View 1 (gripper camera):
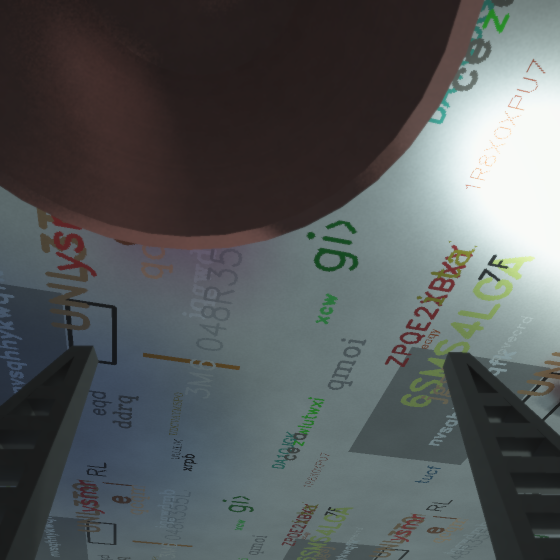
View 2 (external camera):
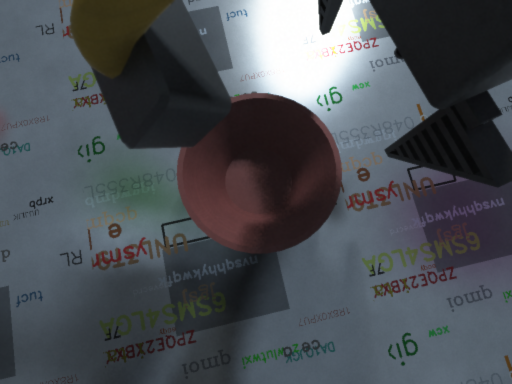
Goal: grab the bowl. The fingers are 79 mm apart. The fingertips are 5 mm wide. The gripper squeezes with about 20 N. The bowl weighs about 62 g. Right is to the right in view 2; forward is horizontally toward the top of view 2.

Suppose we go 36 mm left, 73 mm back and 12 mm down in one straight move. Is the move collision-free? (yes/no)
yes
